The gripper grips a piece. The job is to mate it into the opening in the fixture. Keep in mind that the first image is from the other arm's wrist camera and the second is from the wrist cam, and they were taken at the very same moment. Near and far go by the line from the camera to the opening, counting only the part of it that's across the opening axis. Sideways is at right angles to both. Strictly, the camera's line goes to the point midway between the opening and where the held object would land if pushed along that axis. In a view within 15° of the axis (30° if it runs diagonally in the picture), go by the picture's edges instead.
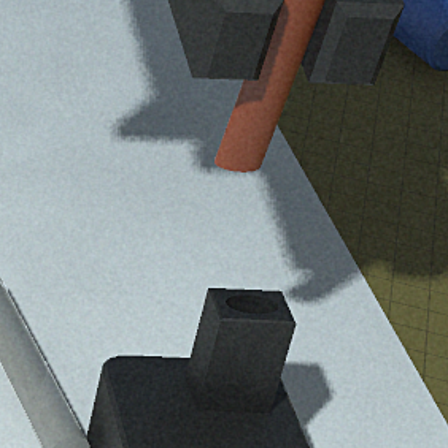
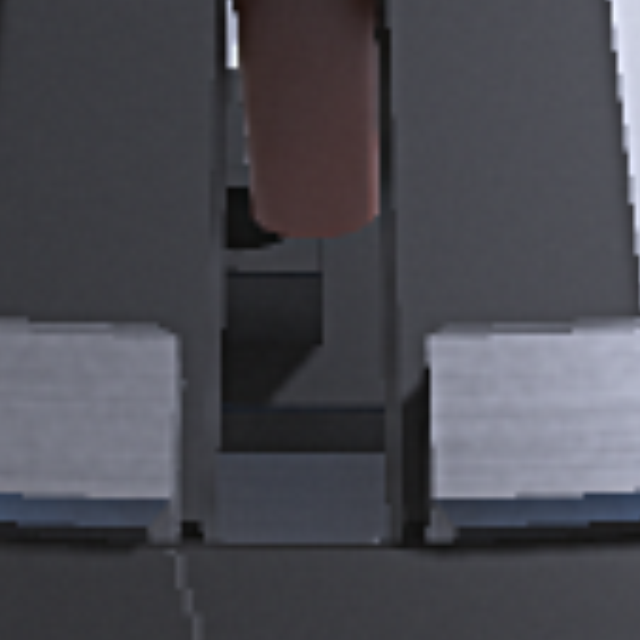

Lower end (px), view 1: [237, 163]
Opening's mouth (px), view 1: [252, 304]
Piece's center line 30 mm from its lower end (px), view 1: [284, 39]
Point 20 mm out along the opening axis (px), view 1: [275, 219]
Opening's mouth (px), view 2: [238, 218]
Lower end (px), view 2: [314, 211]
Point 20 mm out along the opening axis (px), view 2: [229, 136]
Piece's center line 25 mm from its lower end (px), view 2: [305, 19]
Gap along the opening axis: 26.5 mm
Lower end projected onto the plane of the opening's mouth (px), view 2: [314, 311]
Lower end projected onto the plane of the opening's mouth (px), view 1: [208, 276]
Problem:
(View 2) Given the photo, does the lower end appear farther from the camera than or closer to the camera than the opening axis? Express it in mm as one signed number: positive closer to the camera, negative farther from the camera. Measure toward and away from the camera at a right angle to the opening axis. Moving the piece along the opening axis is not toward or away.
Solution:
8.8
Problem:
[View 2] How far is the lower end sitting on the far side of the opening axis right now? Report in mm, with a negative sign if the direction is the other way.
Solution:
-8.8
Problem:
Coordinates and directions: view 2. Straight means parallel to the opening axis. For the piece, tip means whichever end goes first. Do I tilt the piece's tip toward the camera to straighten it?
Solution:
No.
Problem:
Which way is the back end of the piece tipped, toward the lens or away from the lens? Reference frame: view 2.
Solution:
Away from the lens
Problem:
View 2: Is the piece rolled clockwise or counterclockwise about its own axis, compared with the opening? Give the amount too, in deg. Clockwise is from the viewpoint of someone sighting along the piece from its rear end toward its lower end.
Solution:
0°
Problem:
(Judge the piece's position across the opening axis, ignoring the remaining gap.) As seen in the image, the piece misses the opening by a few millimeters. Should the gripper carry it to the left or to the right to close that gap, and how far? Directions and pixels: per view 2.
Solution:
To the left, 5.9 mm
